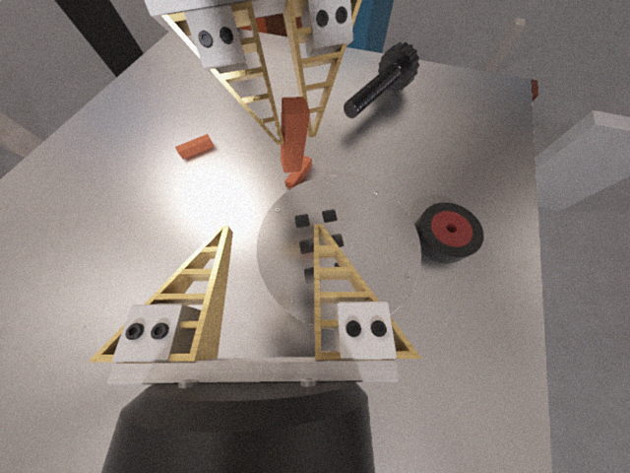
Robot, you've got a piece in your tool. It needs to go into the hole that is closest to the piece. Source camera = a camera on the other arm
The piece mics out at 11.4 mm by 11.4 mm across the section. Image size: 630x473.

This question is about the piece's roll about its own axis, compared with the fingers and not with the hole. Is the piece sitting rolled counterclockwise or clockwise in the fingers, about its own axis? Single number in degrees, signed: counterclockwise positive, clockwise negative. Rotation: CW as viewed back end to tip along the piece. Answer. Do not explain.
0
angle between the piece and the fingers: 39 deg
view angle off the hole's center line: 28 deg
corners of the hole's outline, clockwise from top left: [294, 215], [307, 213], [310, 225], [296, 228]
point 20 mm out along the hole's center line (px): [300, 209]
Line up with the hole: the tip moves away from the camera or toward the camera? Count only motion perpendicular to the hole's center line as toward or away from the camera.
toward
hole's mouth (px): [302, 220]
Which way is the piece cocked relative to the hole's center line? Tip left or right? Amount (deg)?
10 deg left
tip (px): [290, 165]
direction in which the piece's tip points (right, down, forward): [-0.16, 0.41, 0.90]
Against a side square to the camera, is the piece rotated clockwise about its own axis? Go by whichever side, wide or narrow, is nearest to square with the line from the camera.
no
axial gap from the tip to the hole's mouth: 68 mm
